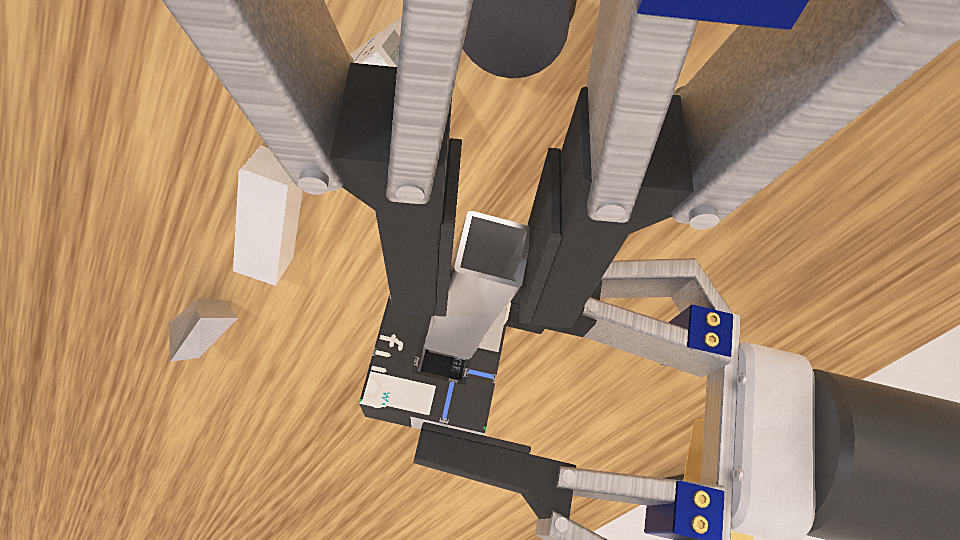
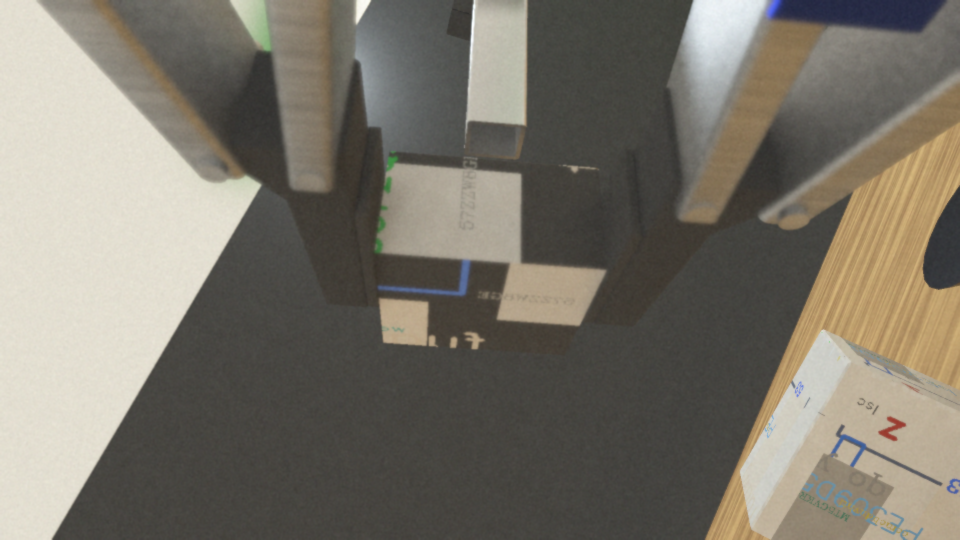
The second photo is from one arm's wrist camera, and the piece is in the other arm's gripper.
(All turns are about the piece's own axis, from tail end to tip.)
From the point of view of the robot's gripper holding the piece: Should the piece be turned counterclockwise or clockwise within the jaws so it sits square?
Counterclockwise
